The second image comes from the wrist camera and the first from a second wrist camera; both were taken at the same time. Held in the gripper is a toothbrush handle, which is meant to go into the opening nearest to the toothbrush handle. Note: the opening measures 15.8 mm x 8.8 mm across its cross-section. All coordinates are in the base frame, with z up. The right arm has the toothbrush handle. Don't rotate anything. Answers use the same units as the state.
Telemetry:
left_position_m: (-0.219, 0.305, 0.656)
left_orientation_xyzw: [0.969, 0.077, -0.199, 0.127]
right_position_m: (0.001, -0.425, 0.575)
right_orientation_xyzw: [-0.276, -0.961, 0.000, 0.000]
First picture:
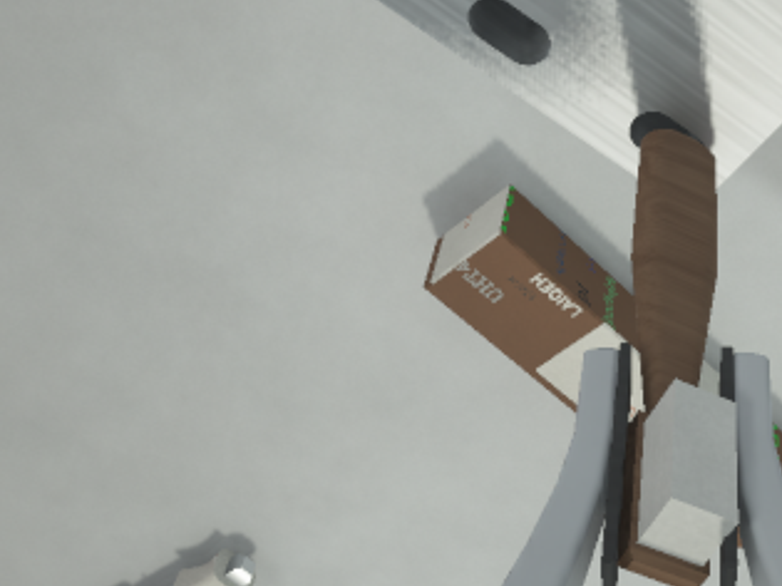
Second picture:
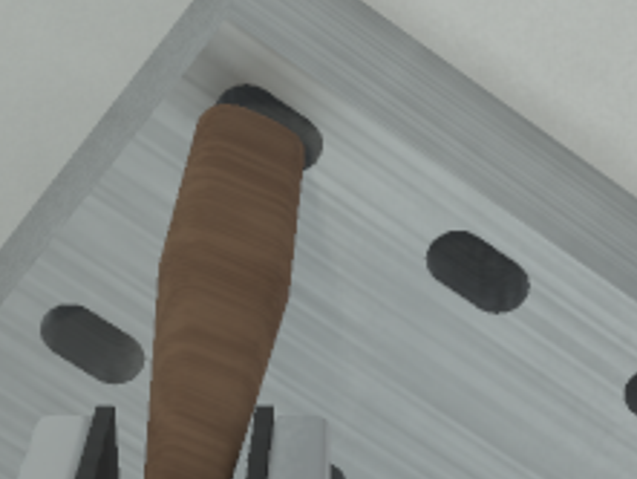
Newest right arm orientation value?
[-0.276, -0.961, 0.000, 0.000]
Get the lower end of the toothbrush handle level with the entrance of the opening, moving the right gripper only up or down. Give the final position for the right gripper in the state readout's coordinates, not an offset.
(0.001, -0.425, 0.575)
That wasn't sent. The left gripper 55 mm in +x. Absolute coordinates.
(-0.164, 0.305, 0.656)
